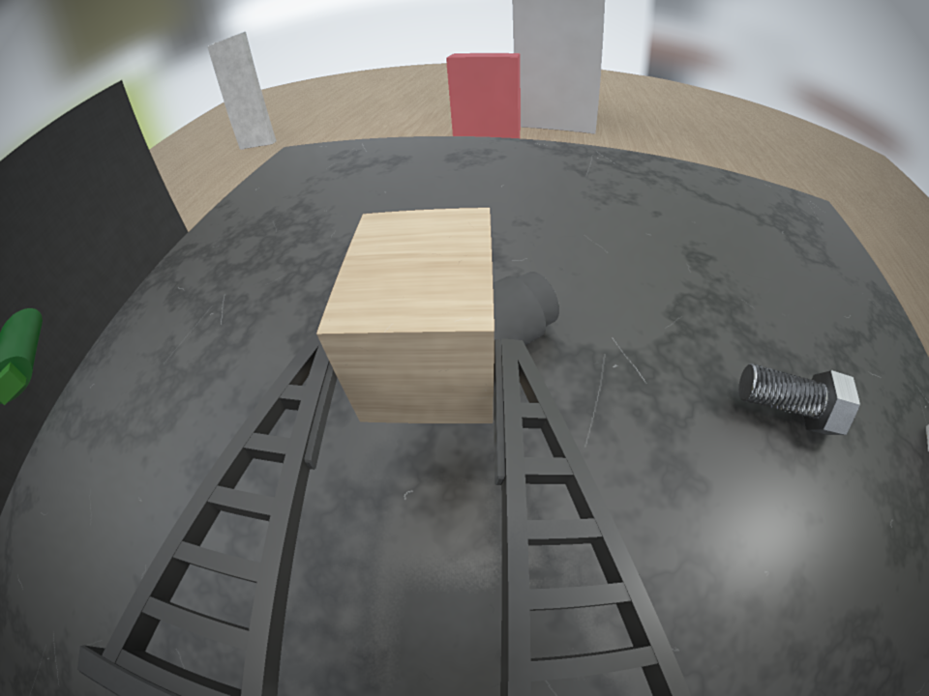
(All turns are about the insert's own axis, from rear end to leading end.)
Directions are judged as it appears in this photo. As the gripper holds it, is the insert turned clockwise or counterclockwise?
counterclockwise
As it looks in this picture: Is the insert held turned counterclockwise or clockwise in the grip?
counterclockwise
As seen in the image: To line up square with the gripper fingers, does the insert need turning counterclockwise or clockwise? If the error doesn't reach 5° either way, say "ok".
clockwise
